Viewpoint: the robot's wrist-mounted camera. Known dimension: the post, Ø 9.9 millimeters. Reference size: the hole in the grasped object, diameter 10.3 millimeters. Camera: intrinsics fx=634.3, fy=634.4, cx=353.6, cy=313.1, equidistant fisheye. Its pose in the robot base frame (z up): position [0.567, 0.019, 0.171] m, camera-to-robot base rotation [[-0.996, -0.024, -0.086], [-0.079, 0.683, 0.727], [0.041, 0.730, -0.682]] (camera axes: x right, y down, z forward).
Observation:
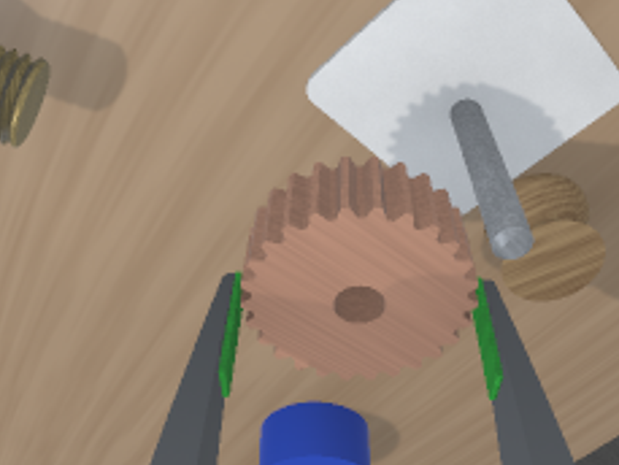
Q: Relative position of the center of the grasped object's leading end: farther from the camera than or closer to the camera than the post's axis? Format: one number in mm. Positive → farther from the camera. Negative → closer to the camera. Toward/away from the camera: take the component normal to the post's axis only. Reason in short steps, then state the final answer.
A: Leading end at x=358, y=249, post at x=514, y=249
Gap along the axis ≈ 1.2 mm
Pushed straight on, it lands at x=357, y=246
Its miss has a component of 34.8 px closer to the camera
Scale that way ≈ 3.38 px/mm
Offset = 34.8 / 3.38 = 10.3 mm
Final answer: -10.3

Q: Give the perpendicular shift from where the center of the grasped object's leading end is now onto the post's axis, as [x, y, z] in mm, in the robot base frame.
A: [-35.3, -1.0, 0.0]

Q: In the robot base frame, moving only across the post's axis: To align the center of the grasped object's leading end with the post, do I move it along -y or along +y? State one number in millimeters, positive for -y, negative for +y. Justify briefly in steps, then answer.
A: Move right ≈ 33.8 mm, along [-0.95, -0.32, 0.00]
Move farther from the camera ≈ 10.3 mm, along [-0.32, 0.95, 0.00]
y: 33.8 × -0.32 + 10.3 × 0.95 = -1.0 mm
Final answer: 1.0

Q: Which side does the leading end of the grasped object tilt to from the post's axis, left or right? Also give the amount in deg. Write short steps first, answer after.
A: Leading end at x=358, y=249
10 mm back along its center line: x=358, y=280
If it were straight, that would be at x=360, y=281
The difference has a component of 0.9 px left
At about 4.87 px/mm, that's 0.9 / 4.87 = 0.2 mm
Its tail end leans asin(0.2 / 10) = 1° that way, so its leading end points right
Final answer: Right, 1 degree

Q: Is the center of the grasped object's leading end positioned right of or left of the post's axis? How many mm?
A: Left, 33.8 mm

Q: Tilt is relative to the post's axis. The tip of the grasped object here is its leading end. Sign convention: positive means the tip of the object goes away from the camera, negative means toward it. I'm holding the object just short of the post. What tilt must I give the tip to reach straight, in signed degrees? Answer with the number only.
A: -2

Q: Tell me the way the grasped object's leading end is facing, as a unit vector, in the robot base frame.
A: [-0.03, 0.03, -1.00]

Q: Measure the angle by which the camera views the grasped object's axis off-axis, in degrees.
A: 39 degrees

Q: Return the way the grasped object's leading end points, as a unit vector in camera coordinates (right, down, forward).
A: [-0.01, -0.71, 0.71]

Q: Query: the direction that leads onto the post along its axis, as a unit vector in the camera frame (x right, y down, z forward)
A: [-0.04, -0.73, 0.68]
